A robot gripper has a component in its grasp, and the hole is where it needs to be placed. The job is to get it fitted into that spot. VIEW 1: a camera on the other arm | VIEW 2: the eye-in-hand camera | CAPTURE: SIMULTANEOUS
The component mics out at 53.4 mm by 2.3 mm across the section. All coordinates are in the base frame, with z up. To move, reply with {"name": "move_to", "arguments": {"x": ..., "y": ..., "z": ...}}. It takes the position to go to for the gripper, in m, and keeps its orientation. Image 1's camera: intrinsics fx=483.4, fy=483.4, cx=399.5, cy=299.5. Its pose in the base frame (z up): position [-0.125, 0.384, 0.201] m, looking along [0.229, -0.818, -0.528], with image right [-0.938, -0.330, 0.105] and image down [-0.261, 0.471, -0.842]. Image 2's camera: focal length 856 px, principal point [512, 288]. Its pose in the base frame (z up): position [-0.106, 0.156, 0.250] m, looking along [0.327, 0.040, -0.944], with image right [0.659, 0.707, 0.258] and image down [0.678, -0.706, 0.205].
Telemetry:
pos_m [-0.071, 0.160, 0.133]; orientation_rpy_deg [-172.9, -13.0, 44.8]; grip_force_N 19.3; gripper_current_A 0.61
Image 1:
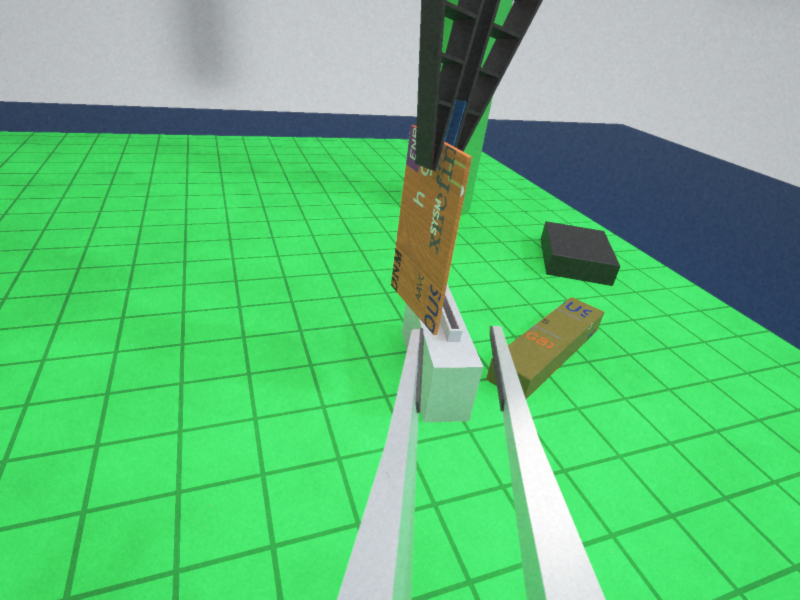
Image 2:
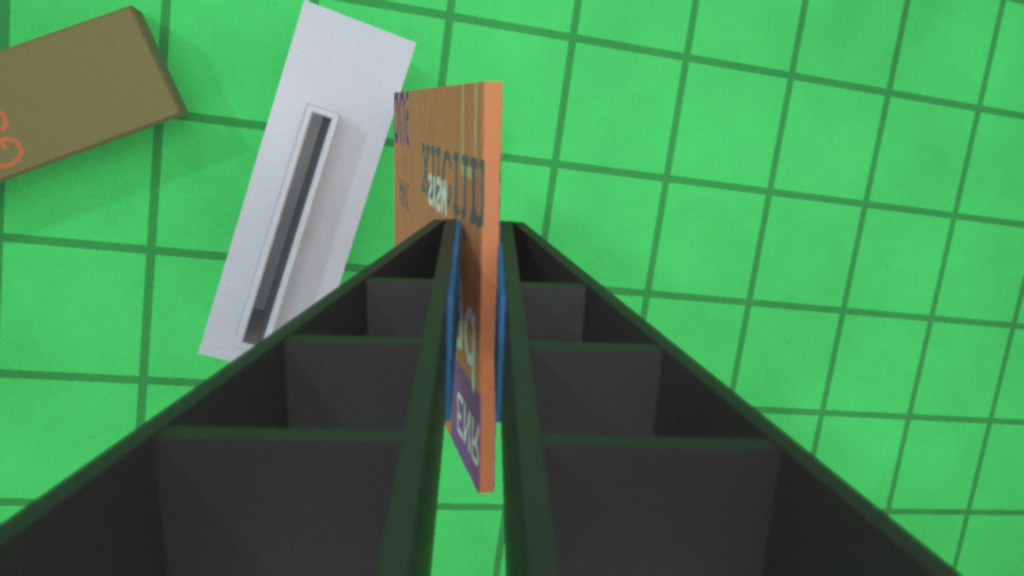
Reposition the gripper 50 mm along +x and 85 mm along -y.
{"name": "move_to", "arguments": {"x": -0.021, "y": 0.075, "z": 0.133}}

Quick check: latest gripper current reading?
0.61 A

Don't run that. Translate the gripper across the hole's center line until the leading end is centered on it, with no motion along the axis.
{"name": "move_to", "arguments": {"x": -0.085, "y": 0.138, "z": 0.133}}
